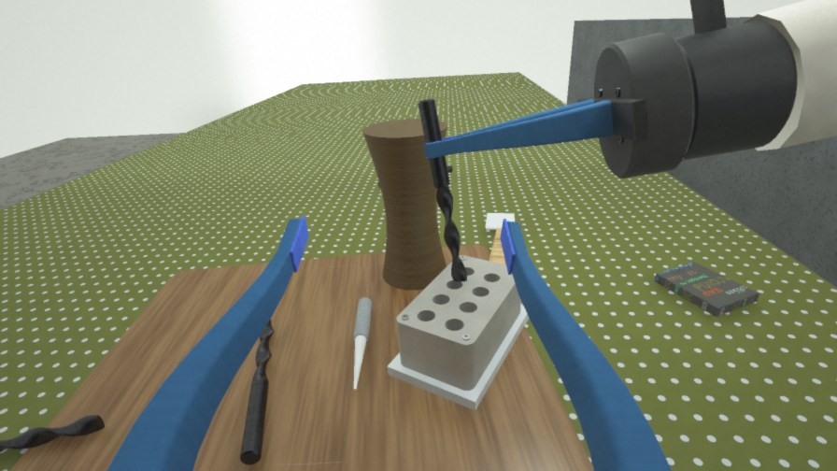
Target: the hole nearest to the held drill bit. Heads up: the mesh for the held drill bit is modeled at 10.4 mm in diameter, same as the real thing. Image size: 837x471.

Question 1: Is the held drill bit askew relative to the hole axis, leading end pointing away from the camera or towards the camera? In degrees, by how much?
Towards, 9°

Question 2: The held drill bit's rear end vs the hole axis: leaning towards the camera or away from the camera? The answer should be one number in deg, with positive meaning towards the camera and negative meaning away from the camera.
-9

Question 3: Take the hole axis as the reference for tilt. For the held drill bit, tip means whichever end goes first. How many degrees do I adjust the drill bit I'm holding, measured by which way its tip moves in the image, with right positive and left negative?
-9°

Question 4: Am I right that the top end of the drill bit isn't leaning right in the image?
Yes
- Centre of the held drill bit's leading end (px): [460, 280]
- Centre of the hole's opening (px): [454, 284]
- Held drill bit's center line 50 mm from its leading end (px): [446, 209]
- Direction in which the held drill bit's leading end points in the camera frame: [0.20, 0.94, 0.28]
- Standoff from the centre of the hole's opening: 3.8 mm
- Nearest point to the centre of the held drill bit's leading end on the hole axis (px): [454, 279]
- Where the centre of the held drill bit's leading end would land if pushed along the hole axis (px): [460, 285]
